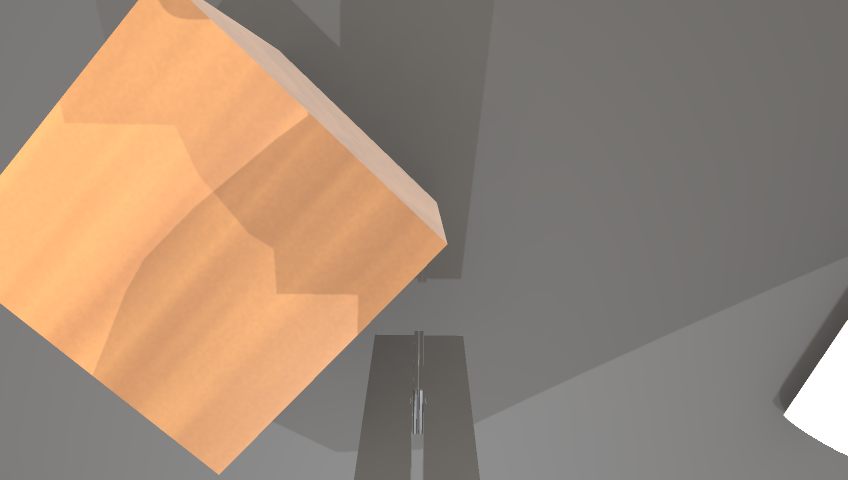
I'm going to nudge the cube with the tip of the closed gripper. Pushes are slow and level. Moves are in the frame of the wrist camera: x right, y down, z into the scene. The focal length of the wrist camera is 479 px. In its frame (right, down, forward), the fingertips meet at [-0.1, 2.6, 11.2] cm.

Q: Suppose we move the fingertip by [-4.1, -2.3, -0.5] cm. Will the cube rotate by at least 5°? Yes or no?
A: Yes

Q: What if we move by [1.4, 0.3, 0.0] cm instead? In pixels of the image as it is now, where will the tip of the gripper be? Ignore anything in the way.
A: [477, 364]

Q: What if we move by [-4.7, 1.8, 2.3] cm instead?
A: [254, 396]

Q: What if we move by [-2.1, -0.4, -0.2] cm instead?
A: [328, 334]

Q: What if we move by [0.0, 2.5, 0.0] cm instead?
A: [418, 460]
